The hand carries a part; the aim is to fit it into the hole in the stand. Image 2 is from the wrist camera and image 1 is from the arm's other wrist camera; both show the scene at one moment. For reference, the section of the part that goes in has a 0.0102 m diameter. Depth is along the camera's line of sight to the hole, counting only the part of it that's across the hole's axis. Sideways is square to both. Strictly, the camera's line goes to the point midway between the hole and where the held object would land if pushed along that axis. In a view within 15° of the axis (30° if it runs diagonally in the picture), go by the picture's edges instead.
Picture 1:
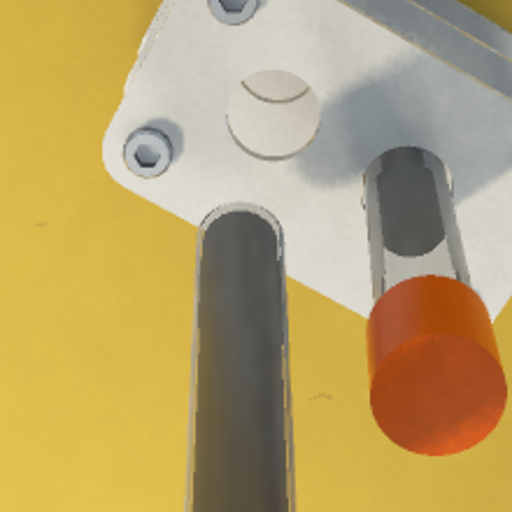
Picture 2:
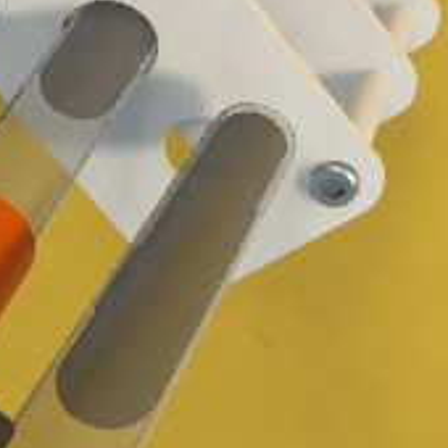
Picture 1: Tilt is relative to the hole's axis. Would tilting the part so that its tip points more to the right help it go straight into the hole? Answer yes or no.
yes
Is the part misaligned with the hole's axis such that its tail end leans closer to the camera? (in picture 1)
No
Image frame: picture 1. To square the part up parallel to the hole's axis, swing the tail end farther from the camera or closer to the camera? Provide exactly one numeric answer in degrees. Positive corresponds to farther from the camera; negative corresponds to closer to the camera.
-8
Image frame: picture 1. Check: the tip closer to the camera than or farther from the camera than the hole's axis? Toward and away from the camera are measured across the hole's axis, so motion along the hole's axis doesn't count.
Farther
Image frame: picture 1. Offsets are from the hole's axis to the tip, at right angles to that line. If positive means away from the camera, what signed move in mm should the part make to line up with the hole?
-11.7 mm
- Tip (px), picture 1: (240, 236)
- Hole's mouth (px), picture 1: (273, 116)
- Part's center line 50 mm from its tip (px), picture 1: (240, 505)
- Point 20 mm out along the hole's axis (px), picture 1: (268, 169)
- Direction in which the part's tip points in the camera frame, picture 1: [-0.01, -0.58, 0.82]
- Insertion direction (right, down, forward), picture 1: [0.03, -0.45, 0.89]
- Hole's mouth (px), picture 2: (206, 157)
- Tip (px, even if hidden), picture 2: (252, 140)
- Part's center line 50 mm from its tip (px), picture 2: (127, 351)
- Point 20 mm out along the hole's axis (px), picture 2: (158, 249)
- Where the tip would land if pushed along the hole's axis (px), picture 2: (273, 98)
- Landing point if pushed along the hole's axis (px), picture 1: (243, 207)
